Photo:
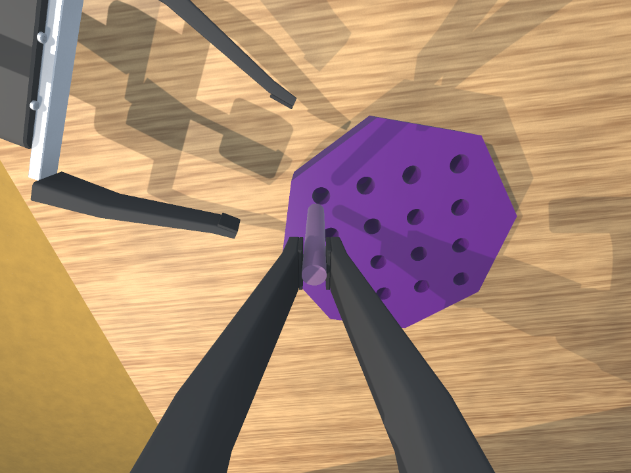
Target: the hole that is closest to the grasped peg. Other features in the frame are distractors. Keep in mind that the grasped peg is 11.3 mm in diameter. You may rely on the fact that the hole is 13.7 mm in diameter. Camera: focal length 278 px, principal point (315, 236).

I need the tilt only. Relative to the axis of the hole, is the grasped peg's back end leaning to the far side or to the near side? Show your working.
Tip at (315, 211)
50 mm back along its center line: (314, 247)
If it were straight, that would be at (316, 244)
The difference has a component of 2.5 px to the far side
At about 1.68 px/mm, that's 2.5 / 1.68 = 1.5 mm
Its back end leans asin(1.5 / 50) = 2° that way, so its tip points to the near side
So: far side

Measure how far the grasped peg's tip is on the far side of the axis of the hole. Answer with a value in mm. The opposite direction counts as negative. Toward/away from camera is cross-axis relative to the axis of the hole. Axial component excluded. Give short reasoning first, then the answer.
Tip at (315, 211), hole at (321, 196)
Gap along the axis ≈ 23.0 mm
Pushed straight in, it lands at (315, 200)
Its miss has a component of 4.3 px to the far side
Scale that way ≈ 1.26 px/mm
Offset = 4.3 / 1.26 = 3.4 mm
So: 3.4

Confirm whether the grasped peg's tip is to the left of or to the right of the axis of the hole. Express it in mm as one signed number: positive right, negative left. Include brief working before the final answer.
Tip at (315, 211), hole at (321, 196)
Gap along the axis ≈ 23.0 mm
Pushed straight in, it lands at (315, 200)
Its miss has a component of 5.4 px left
Scale that way ≈ 1.32 px/mm
Offset = 5.4 / 1.32 = 4.1 mm
So: -4.1

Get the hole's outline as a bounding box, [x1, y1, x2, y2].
[312, 187, 330, 204]

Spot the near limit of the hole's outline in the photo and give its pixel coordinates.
(320, 187)

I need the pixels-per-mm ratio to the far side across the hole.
1.3

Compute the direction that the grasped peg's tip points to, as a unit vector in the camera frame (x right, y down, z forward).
[0.01, -0.46, 0.89]
